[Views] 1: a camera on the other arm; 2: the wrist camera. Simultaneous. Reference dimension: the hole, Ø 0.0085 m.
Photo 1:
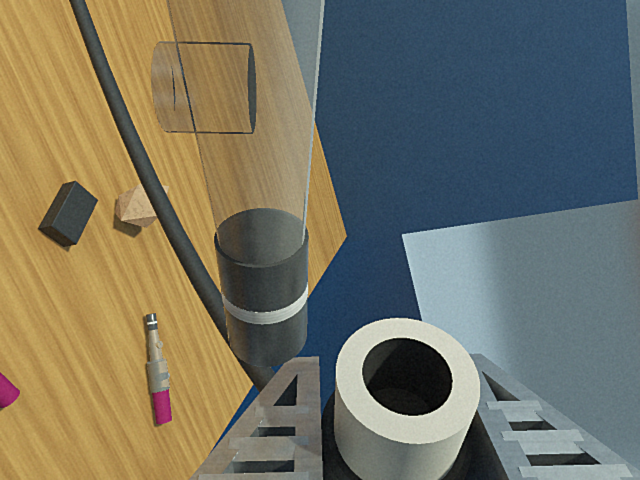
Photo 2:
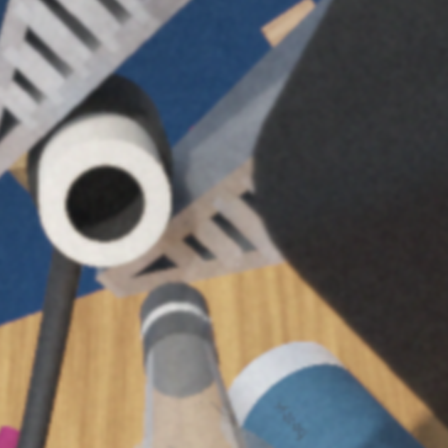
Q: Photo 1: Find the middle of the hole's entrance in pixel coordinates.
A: (406, 373)
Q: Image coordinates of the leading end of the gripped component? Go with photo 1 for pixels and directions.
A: (268, 336)
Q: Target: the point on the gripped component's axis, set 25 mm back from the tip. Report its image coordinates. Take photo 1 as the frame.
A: (251, 79)
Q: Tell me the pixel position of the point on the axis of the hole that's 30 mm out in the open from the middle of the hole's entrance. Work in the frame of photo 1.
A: (474, 54)
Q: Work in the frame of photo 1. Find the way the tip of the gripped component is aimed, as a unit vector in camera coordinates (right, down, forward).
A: [-0.03, 0.77, 0.64]
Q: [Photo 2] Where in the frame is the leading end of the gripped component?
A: (174, 312)
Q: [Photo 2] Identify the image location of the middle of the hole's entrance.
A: (105, 204)
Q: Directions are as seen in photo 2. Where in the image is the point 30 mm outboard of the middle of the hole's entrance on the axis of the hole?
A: (123, 325)
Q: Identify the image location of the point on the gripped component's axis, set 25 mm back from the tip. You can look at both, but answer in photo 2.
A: (190, 428)
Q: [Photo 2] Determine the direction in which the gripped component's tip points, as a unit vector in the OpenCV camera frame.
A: [0.02, -0.51, 0.86]
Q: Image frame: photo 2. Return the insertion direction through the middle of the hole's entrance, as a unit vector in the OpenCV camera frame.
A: [-0.03, -0.51, 0.86]
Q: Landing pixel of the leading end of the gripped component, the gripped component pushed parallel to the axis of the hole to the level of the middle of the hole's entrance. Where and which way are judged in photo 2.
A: (172, 304)
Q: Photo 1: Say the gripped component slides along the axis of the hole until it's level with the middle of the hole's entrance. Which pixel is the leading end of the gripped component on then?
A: (269, 350)
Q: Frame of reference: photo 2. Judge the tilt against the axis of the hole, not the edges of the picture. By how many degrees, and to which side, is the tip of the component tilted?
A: 2° to the right
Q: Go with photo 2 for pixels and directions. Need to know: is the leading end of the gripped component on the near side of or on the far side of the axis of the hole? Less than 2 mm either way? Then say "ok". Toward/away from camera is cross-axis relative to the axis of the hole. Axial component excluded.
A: far side
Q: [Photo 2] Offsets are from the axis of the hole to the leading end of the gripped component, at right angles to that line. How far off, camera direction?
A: 13 mm too far from the camera.
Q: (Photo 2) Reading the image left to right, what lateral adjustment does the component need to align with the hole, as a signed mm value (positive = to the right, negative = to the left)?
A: -5 mm
